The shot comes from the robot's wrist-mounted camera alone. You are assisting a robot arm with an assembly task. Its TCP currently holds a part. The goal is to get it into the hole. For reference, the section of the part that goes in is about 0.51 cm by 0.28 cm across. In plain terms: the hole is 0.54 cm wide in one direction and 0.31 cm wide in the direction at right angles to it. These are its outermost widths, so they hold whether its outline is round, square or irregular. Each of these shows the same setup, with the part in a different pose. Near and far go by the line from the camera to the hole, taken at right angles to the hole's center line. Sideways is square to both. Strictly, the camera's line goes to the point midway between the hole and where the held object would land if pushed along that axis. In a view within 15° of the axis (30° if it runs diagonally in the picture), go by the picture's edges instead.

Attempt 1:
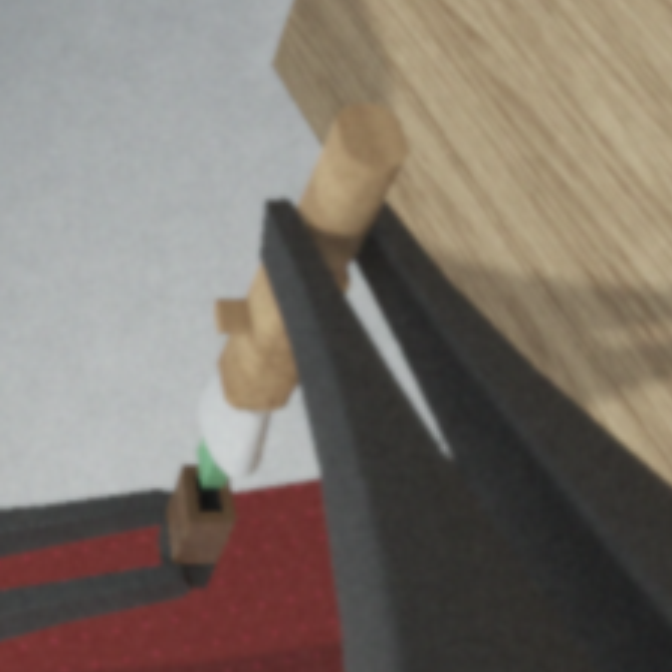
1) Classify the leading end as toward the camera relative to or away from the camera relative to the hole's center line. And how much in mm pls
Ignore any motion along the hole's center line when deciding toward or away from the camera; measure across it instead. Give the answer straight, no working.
away, 1.4 mm

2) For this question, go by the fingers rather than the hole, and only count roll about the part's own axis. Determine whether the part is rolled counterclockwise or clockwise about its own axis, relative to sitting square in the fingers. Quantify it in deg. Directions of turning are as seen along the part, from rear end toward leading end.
counterclockwise, 2°

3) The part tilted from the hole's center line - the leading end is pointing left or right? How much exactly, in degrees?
left, 3°
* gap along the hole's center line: 3.4 mm

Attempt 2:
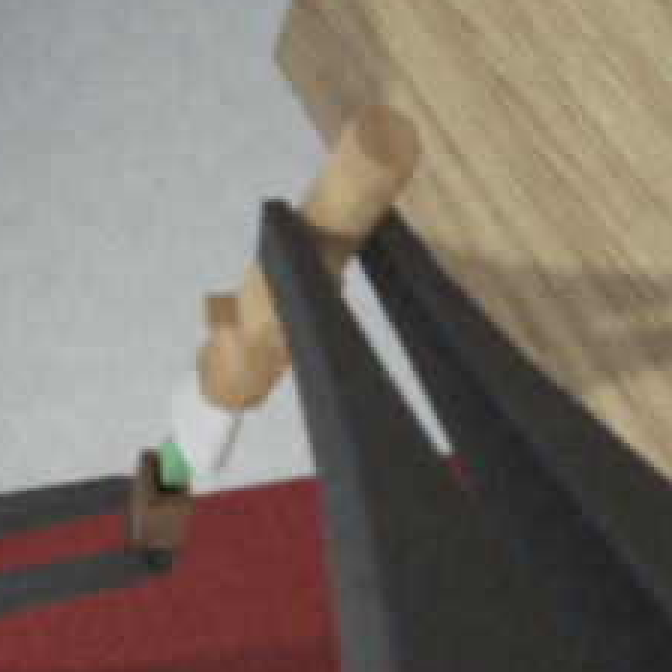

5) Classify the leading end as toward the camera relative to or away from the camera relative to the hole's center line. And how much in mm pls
toward, 1.1 mm

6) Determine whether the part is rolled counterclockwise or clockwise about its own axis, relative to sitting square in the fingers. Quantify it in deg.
0°

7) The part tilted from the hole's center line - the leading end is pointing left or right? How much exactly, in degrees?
left, 9°
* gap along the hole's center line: 5.4 mm

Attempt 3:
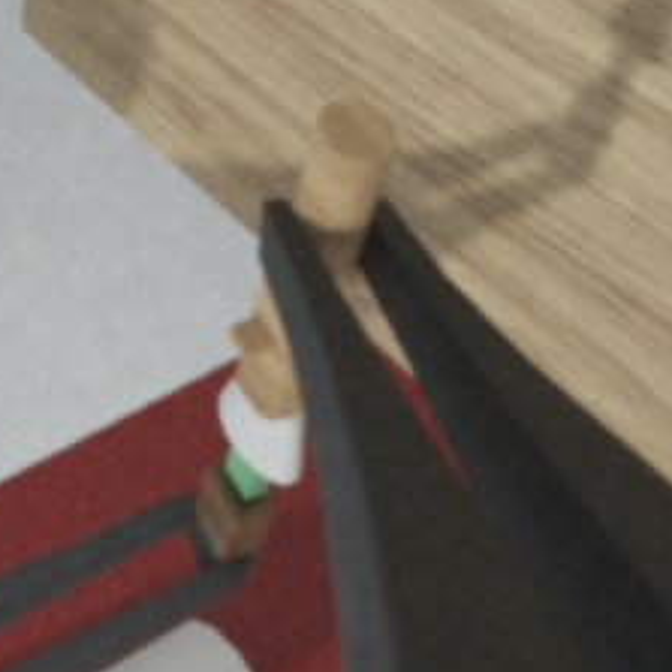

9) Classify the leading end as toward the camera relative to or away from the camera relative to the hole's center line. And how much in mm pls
0.0 mm

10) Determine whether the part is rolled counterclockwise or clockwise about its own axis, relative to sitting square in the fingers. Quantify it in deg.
counterclockwise, 22°

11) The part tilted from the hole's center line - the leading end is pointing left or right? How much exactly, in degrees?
right, 1°
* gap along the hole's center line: 1.2 mm

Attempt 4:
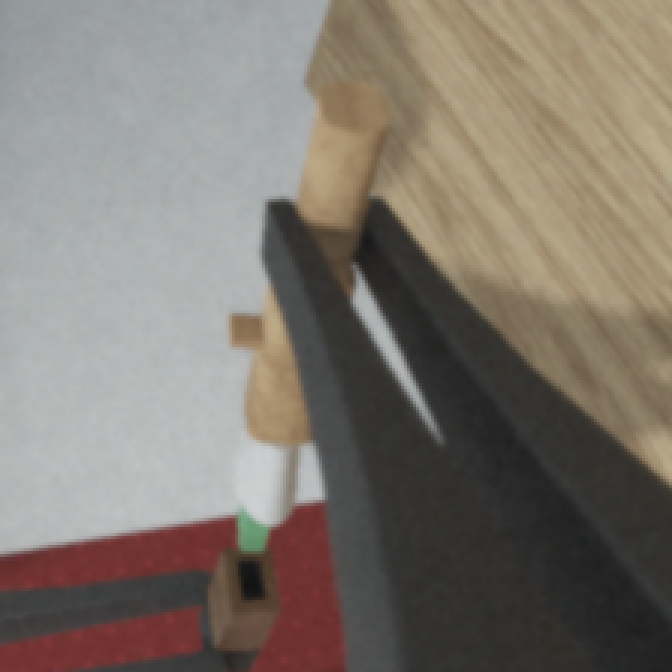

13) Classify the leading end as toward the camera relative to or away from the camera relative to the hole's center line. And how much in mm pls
away, 4.4 mm

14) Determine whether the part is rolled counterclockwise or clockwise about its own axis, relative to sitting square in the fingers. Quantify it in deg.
clockwise, 6°

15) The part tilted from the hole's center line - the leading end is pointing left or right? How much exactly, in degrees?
right, 5°
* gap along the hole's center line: 2.4 mm

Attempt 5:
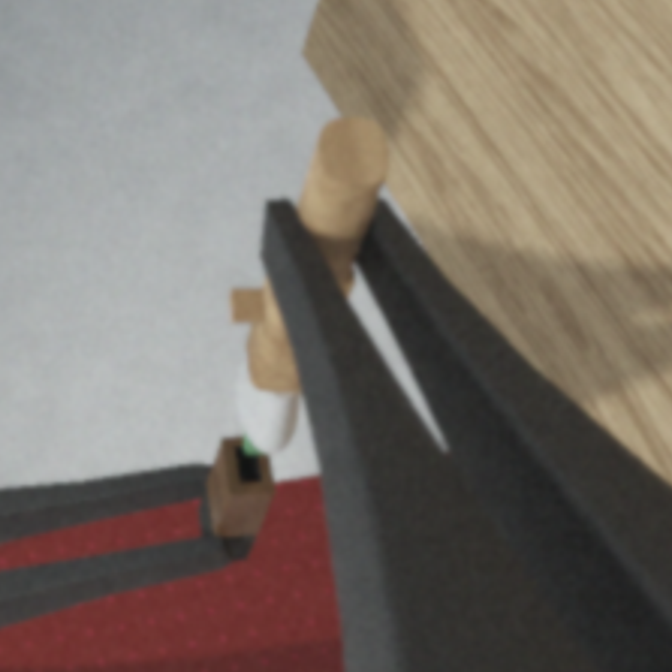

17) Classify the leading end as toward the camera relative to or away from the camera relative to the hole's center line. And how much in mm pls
away, 1.9 mm

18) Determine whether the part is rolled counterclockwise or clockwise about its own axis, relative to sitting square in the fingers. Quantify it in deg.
clockwise, 3°

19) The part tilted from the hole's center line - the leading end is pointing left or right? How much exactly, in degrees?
0°
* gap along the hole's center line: 4.4 mm

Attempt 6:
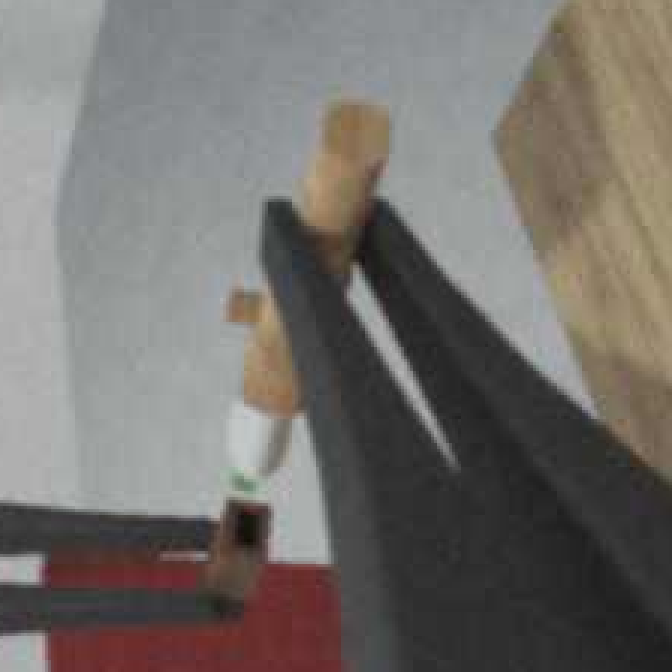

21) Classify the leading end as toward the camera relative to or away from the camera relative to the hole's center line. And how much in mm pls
away, 1.6 mm

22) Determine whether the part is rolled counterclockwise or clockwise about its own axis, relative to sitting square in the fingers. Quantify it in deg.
clockwise, 15°

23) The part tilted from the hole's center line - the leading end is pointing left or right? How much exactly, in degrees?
right, 1°
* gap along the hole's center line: 11.1 mm

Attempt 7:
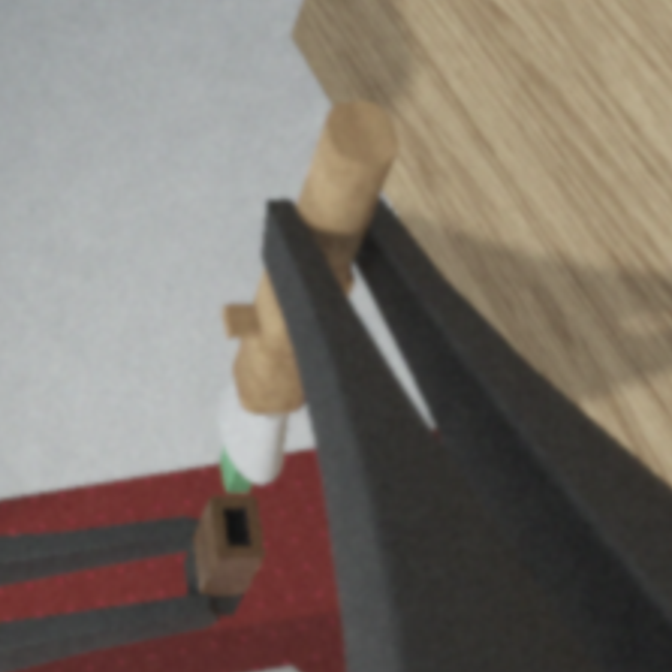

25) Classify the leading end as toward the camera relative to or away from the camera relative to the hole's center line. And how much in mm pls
away, 5.1 mm

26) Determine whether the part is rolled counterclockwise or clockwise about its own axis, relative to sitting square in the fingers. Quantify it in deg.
counterclockwise, 3°

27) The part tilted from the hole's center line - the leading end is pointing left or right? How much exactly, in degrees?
right, 1°
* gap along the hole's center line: 2.7 mm
